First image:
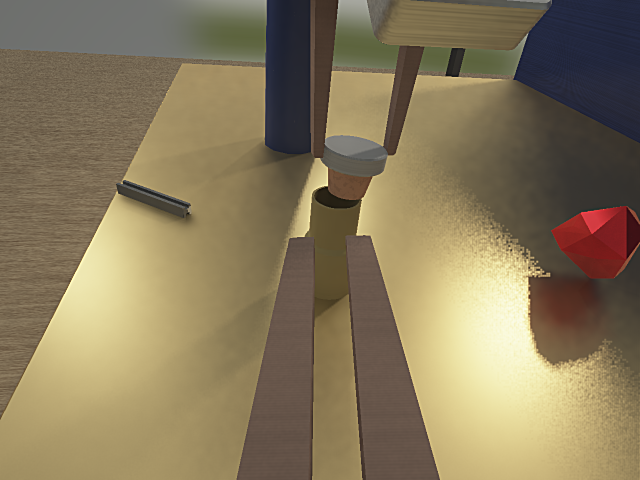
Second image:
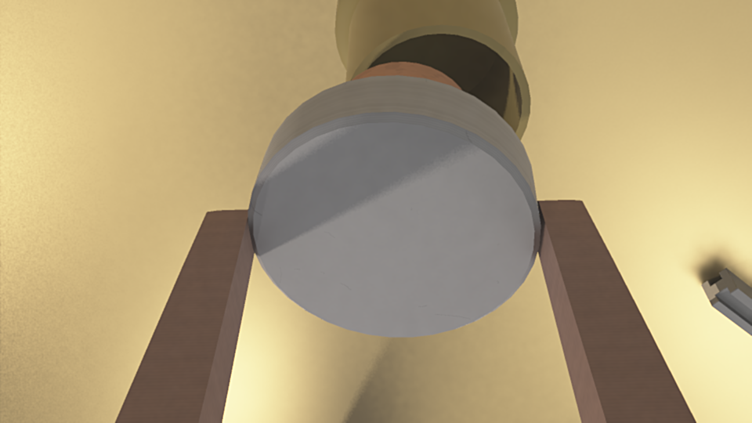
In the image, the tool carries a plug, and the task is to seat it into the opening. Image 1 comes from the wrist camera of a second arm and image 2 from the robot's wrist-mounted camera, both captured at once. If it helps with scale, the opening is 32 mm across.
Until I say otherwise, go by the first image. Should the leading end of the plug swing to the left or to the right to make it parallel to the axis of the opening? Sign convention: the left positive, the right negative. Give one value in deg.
-3.8
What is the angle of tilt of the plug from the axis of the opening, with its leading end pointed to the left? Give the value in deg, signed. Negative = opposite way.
3.8
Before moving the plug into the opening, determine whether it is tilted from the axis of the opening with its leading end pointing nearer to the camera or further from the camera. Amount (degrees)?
nearer, 2.6°
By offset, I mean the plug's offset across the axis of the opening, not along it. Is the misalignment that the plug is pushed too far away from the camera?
Yes
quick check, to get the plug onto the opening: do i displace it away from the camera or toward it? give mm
toward the camera, 2.2 mm
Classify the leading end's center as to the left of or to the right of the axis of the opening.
right
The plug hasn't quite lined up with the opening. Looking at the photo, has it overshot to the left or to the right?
It has overshot to the right.
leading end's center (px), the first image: (346, 191)
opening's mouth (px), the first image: (336, 197)
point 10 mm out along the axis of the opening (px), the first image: (338, 184)
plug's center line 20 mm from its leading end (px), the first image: (351, 164)
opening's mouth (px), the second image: (436, 113)
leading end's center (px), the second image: (402, 126)
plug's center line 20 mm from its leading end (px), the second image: (396, 191)
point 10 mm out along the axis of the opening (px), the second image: (440, 141)
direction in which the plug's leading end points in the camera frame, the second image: [0.08, -0.62, 0.78]
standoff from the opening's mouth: 4.4 mm
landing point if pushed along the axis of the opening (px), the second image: (402, 114)
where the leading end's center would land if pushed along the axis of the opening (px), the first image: (345, 196)
